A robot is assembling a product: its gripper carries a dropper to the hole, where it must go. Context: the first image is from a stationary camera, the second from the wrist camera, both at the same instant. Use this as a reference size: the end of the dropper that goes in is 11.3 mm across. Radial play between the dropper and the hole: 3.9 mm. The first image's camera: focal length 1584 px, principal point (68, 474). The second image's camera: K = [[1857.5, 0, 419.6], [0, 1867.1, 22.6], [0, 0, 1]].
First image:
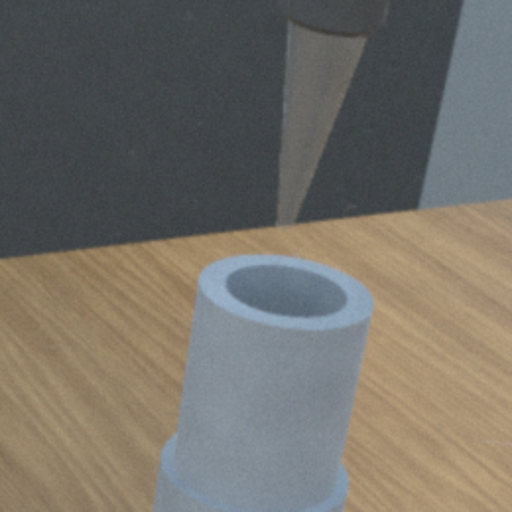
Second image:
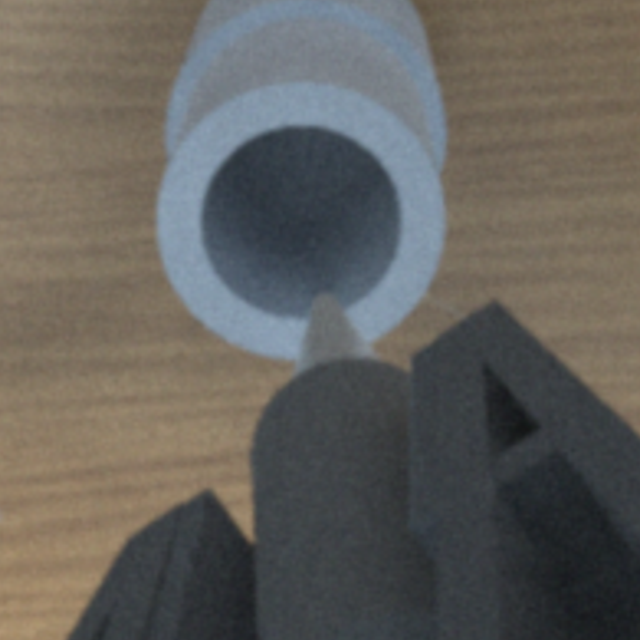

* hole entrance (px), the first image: (286, 290)
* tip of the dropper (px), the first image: (284, 225)
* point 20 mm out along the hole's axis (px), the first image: (308, 166)
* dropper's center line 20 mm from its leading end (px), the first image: (312, 96)
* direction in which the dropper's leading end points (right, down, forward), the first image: [-0.12, 0.82, 0.56]
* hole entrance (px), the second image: (301, 223)
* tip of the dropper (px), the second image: (325, 305)
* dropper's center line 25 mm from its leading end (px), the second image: (345, 416)
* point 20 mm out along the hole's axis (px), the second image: (297, 294)
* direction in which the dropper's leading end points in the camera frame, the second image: [-0.11, -0.18, 0.98]
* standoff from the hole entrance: 12 mm
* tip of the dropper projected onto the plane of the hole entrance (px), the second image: (325, 262)
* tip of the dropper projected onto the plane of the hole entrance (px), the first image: (271, 299)
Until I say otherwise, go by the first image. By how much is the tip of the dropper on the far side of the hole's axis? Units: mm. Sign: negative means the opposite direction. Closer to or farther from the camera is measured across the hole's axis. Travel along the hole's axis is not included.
-4
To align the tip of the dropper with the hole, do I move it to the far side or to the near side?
far side
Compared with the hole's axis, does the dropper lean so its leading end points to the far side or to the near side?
far side
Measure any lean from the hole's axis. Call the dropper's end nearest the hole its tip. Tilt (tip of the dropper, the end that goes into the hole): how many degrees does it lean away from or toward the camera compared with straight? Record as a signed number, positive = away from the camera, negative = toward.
3°
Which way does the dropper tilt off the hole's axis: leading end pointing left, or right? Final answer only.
left
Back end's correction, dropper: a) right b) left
b
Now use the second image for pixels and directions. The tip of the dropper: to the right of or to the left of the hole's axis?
right
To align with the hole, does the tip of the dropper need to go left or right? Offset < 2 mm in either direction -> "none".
left
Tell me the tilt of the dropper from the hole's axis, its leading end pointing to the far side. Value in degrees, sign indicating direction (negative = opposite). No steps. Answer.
1
